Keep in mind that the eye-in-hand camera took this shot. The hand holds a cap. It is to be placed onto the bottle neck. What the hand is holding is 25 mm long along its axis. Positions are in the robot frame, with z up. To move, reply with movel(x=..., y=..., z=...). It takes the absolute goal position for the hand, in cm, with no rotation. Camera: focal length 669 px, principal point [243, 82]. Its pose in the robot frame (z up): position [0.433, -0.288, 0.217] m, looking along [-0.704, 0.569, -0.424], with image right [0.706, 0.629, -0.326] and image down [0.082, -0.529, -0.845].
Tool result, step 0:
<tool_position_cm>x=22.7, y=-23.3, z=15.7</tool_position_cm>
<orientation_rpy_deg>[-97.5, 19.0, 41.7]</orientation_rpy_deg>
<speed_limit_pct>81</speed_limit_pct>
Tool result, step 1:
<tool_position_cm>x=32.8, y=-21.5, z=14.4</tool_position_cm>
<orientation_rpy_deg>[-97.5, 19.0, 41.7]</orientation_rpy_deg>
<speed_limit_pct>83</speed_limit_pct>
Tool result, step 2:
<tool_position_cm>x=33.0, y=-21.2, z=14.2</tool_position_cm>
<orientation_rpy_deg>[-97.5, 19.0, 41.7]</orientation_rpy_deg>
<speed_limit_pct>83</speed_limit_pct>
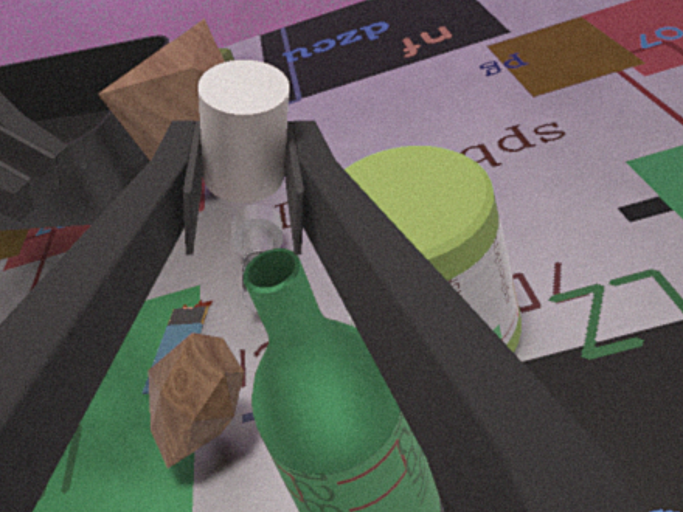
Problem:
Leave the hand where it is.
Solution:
movel(x=33.0, y=-21.2, z=14.2)

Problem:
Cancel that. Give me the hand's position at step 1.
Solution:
x=32.8, y=-21.5, z=14.4

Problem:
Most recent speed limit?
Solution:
83%

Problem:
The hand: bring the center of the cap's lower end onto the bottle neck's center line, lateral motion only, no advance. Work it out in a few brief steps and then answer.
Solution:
Now at x=33.0, y=-21.2, z=14.2
Move by x=0.1, y=-0.4, z=0.0
x: 33.0 + 0.1 = 33.1
y: -21.2 - 0.4 = -21.6
z: 14.2 + 0.0 = 14.2
Answer: movel(x=33.1, y=-21.6, z=14.2)
